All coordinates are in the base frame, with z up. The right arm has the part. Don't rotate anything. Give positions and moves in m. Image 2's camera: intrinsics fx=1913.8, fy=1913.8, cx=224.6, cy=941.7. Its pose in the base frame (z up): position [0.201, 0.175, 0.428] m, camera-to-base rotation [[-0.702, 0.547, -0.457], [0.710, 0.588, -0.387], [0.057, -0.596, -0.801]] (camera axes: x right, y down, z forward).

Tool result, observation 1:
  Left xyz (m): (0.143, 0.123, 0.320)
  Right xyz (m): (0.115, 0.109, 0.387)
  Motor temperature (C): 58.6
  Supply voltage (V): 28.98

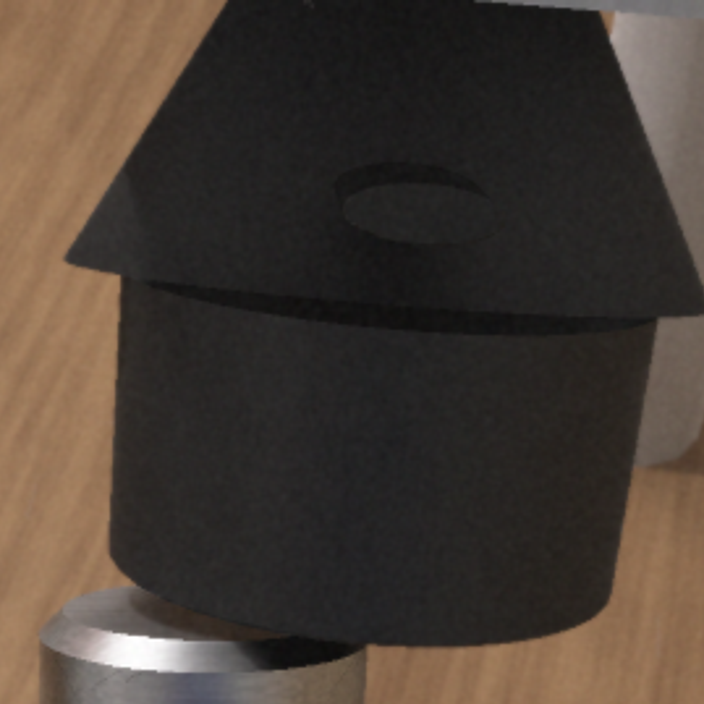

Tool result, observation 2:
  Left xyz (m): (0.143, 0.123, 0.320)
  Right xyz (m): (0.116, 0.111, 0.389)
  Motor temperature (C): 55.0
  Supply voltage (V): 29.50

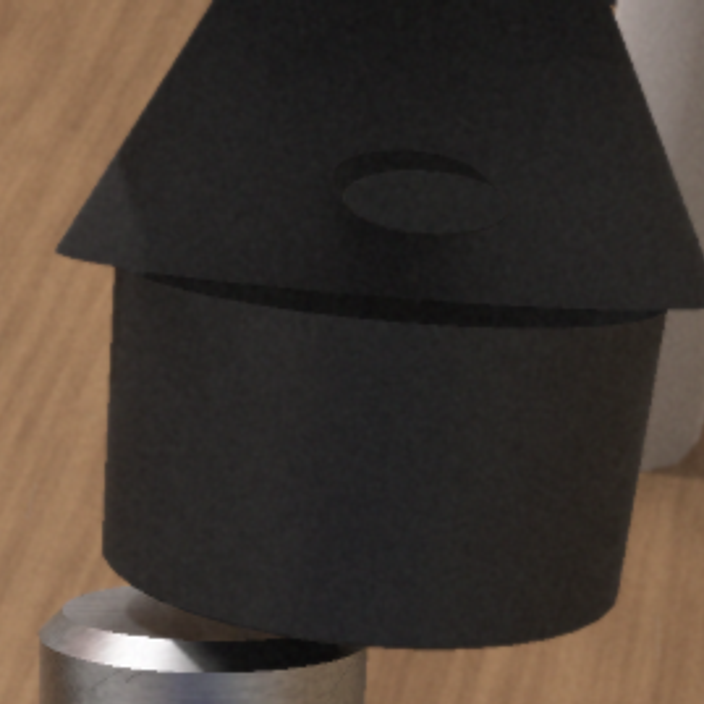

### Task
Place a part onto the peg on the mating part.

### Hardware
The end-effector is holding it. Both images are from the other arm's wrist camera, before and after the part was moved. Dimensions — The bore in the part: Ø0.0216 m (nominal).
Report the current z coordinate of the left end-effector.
0.320
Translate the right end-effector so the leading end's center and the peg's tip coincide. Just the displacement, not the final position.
(0.009, -0.005, -0.001)
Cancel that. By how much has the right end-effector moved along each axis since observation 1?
(0.001, 0.002, 0.002)
